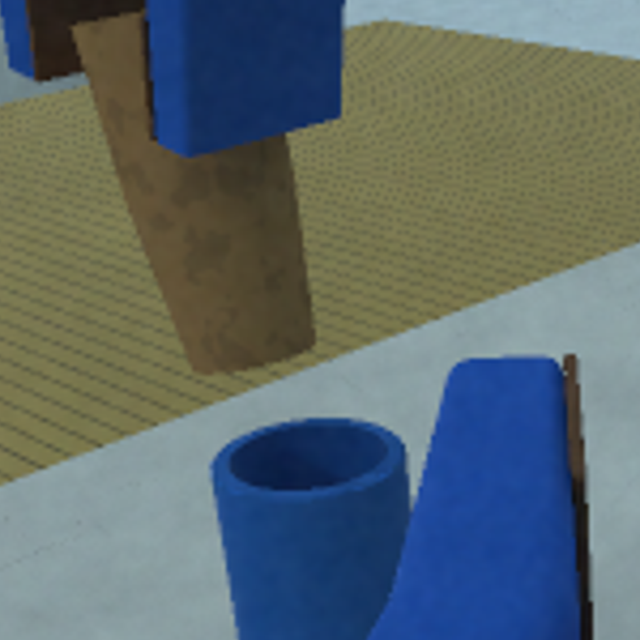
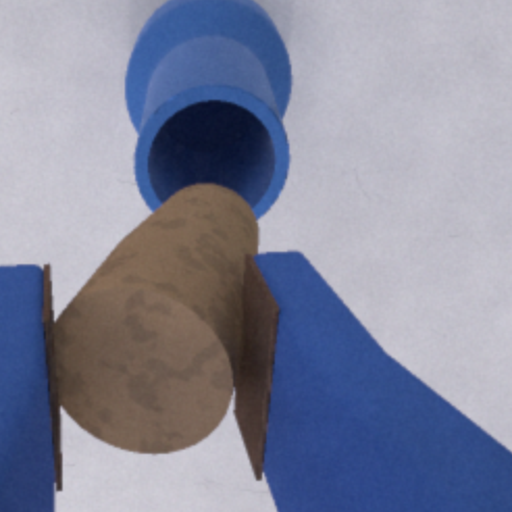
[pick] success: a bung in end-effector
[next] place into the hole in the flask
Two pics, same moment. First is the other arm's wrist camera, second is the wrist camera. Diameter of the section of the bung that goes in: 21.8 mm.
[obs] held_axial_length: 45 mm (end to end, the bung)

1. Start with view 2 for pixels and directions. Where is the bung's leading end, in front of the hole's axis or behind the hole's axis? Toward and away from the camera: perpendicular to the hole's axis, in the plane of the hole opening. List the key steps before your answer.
View 2: tip at [207, 234], hole at [210, 165]
View 1: tip at [254, 355], hole at [308, 455]
Let g be the gap along the axis, d the offset away from view 2's camera, and s the offset to the right in view 2
s ≈ -1.1 mm
In view 2 it looks 10.8 mm out along the axis: 0.31 g + 0.95 d + 0.01 s = 10.8
In view 1 it looks 14.1 mm out along the axis: 0.91 g - 0.26 d - 0.31 s = 14.1
Solving: g = 16.8 mm, d = 5.9 mm
Final answer: Behind
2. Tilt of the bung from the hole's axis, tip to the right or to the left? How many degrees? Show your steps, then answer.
Tip at [207, 234]
30 mm back along its center line: [164, 318]
If it were straight, that would be at [209, 322]
The difference has a component of 45.1 px to the left
At about 7.59 px/mm, that's 45.1 / 7.59 = 5.9 mm
Its tail end leans asin(5.9 / 30) = 11° that way, so its tip points to the right
Final answer: Right, 11 degrees
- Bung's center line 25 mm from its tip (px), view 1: [205, 167]
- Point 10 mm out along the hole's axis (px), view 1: [299, 389]
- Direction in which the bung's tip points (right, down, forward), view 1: [0.18, 0.92, 0.36]
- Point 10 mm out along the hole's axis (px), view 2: [211, 184]
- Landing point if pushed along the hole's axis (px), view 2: [206, 198]
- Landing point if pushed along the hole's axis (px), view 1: [271, 469]
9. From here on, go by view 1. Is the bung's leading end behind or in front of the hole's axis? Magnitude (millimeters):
In front, 3.0 mm
